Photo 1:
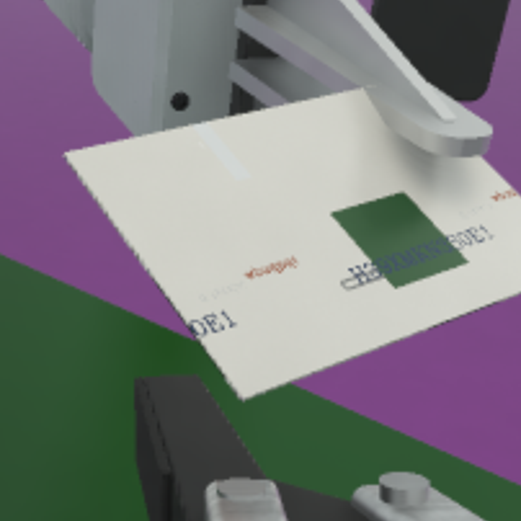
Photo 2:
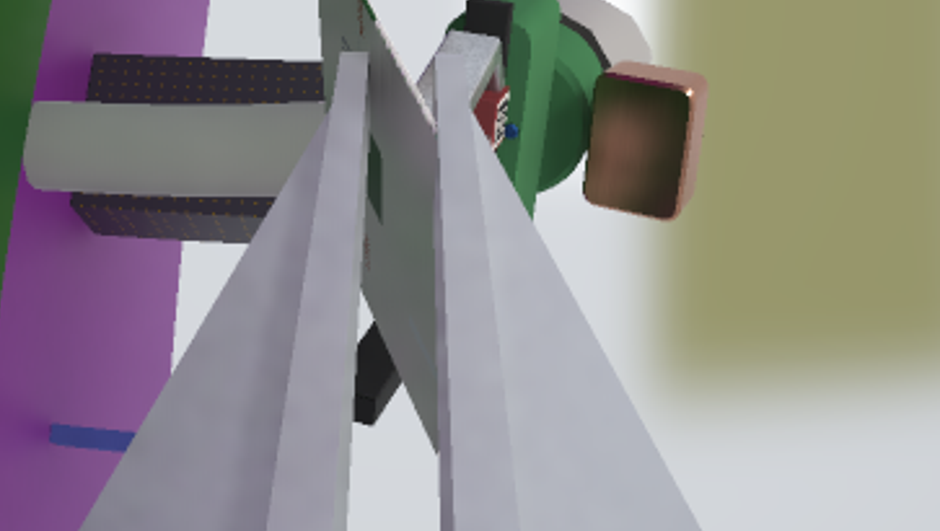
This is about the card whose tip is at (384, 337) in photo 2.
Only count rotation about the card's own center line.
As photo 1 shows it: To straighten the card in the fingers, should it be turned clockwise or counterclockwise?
counterclockwise

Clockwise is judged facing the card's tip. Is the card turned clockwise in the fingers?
yes

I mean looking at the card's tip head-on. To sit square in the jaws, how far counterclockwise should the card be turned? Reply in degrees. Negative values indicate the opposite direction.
+23
